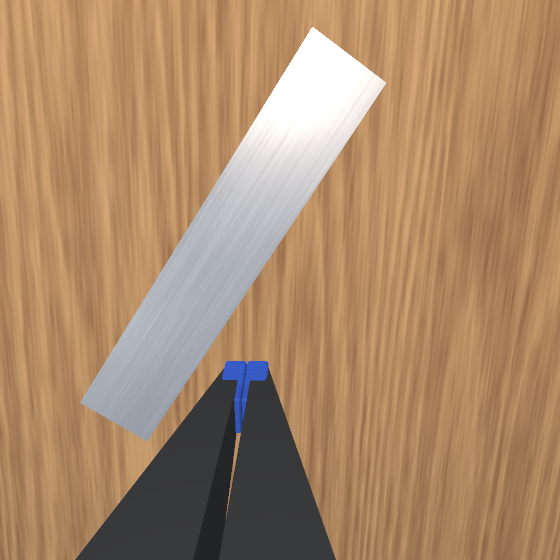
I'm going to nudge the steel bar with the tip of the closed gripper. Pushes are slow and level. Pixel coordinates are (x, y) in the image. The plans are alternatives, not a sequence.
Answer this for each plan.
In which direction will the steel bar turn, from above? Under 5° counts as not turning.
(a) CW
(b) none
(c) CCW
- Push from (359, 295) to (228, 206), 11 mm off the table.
c
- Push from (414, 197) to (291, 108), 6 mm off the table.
c
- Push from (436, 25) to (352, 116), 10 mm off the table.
b
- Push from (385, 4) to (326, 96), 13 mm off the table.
b
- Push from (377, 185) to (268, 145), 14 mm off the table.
c
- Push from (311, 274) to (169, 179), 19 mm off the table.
c
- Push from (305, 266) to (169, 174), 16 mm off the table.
c
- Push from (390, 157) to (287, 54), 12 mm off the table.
c
